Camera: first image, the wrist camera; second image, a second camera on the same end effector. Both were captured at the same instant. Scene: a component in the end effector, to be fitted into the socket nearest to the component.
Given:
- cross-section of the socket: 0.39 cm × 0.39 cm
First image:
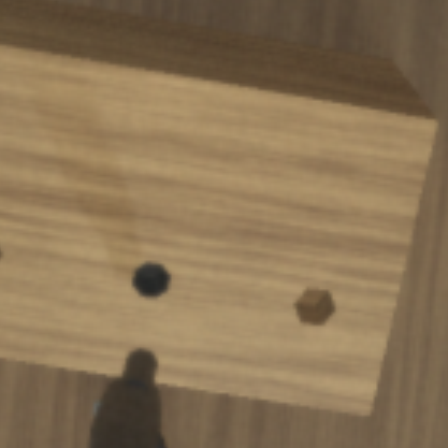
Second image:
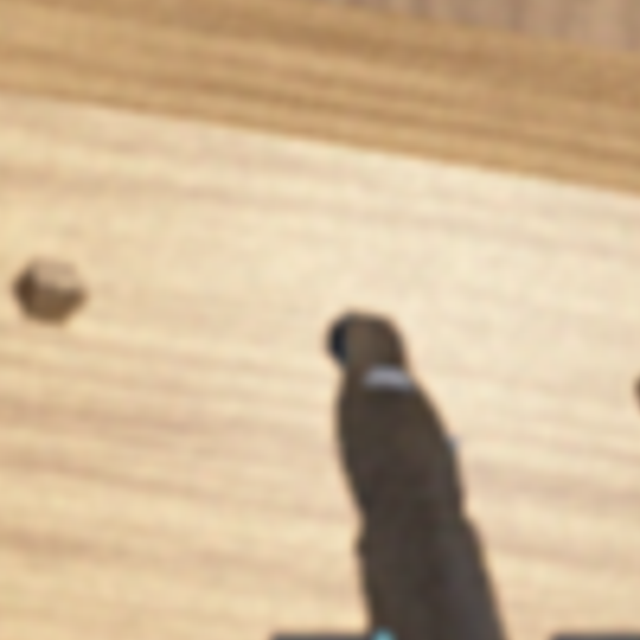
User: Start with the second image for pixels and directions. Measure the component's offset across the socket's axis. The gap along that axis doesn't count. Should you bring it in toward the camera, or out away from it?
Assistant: Out away from it

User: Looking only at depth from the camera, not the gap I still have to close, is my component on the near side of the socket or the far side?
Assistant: It's on the near side.

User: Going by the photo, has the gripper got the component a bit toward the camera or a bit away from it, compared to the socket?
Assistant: A bit toward the camera, 5 mm.

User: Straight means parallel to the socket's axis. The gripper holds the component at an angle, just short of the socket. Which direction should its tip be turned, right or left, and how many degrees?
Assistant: Right, 6.5 degrees

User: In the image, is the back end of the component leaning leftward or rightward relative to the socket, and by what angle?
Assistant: Rightward, 6.5°

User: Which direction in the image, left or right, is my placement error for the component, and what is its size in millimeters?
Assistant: Right, 1 mm

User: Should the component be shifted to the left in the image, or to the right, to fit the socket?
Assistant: It should be shifted to the left.

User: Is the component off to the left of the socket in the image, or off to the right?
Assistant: It's off to the right.
